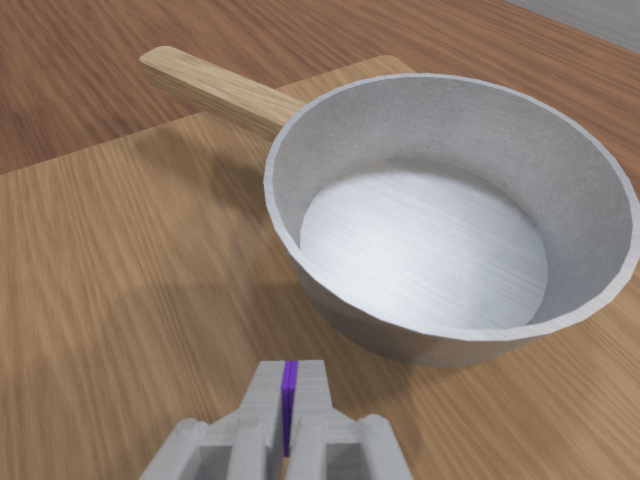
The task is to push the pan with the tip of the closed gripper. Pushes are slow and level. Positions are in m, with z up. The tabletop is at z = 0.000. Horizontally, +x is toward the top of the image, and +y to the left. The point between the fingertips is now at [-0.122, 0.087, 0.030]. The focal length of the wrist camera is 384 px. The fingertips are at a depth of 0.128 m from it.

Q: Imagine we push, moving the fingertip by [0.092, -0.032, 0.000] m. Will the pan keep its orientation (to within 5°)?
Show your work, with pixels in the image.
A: The push goes from [292, 392] to [368, 192].
In the image, it goes mostly up.
The center of mass is at [412, 214]. Projected to the push's height, it's at [416, 198].
The push's line passes left of the center of mass.
Pushing up, left of the center of mass, turns it clockwise.
Answer: No.
